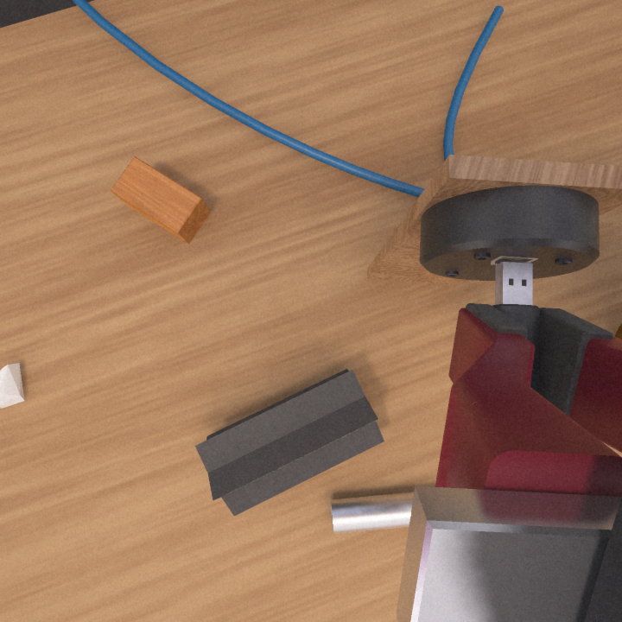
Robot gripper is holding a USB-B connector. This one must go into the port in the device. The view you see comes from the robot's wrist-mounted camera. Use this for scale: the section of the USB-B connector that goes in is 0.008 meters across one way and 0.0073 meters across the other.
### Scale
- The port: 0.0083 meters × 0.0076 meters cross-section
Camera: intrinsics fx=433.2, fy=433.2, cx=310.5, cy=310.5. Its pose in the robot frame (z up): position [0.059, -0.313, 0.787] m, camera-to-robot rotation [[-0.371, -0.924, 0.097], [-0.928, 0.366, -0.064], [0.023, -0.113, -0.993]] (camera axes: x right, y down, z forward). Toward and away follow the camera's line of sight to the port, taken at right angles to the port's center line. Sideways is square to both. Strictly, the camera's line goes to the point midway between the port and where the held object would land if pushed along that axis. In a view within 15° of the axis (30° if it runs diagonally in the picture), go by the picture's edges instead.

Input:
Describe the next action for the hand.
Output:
It's lined up and straight, so push it straight in.
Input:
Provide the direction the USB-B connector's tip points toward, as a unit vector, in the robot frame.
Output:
[0.91, -0.42, 0.00]
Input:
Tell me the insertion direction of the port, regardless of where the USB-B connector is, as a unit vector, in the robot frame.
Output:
[0.91, -0.42, 0.00]
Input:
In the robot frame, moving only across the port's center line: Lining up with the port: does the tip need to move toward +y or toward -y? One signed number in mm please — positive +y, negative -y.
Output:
0
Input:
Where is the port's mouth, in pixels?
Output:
(511, 261)
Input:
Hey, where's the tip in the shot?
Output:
(511, 264)
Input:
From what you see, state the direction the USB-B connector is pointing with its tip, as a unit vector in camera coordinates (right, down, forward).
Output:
[0.06, -0.99, 0.11]
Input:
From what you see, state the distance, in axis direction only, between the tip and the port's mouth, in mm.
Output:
1
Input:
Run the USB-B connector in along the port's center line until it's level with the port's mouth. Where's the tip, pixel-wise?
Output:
(511, 261)
